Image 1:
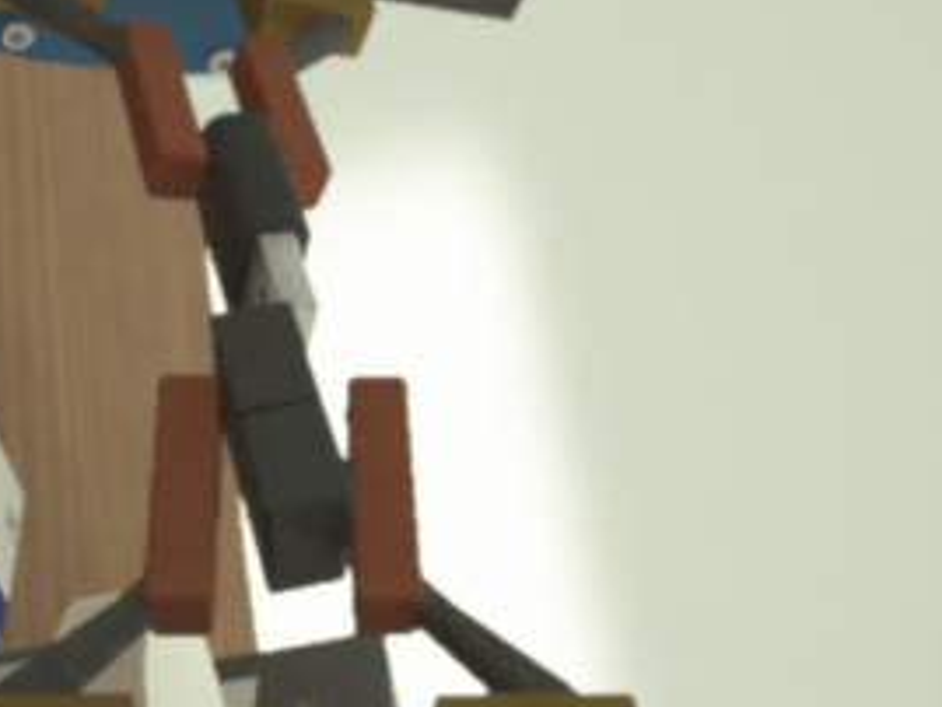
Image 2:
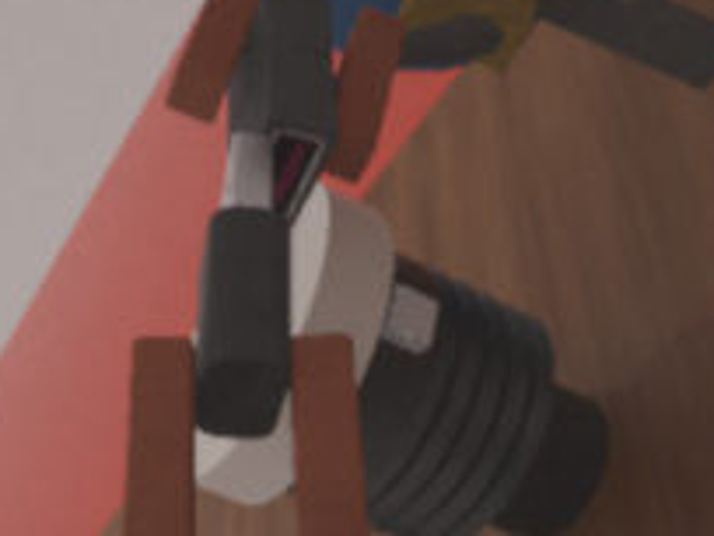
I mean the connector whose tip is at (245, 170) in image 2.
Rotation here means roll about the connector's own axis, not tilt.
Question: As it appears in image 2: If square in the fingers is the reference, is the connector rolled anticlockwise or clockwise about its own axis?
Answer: Clockwise

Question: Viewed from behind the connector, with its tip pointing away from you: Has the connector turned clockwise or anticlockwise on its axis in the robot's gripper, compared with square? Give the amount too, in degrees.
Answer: 8.5 degrees clockwise

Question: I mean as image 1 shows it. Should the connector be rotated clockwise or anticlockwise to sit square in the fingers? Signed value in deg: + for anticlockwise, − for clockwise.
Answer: -8.5

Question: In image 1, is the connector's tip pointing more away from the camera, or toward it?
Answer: Toward

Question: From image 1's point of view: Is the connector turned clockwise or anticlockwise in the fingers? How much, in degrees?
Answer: 8.5 degrees anticlockwise
